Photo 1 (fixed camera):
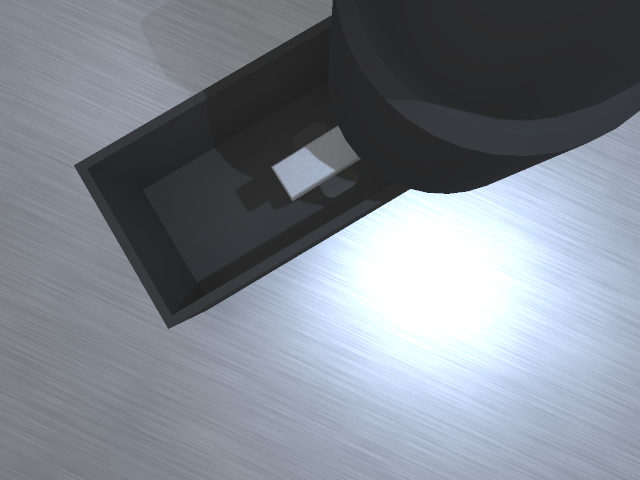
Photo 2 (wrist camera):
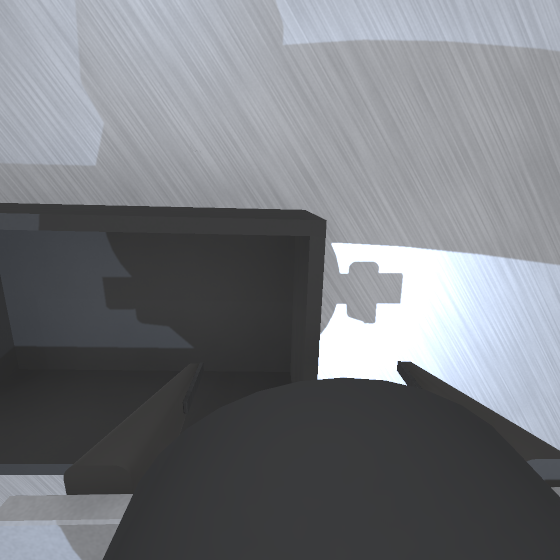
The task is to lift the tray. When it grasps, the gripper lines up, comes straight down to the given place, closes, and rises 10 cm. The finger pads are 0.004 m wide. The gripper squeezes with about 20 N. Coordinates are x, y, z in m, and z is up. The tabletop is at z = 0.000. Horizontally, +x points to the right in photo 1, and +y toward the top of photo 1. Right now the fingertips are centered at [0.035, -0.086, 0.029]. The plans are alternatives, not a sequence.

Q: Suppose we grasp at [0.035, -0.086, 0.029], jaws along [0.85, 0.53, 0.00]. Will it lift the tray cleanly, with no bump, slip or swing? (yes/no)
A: yes

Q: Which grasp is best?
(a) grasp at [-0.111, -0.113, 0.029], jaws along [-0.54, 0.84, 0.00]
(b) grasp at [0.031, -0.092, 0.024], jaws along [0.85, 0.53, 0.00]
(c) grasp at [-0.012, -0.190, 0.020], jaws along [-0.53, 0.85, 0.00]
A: (b)

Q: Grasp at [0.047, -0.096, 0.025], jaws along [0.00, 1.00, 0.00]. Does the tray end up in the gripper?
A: No

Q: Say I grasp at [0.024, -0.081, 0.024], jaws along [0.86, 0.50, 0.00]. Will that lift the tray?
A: Yes

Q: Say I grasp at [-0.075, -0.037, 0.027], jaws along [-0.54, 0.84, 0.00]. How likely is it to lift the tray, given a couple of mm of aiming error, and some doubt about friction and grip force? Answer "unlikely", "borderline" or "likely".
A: unlikely

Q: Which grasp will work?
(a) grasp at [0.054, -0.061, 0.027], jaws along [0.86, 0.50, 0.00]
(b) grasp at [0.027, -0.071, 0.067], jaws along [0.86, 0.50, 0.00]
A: (a)
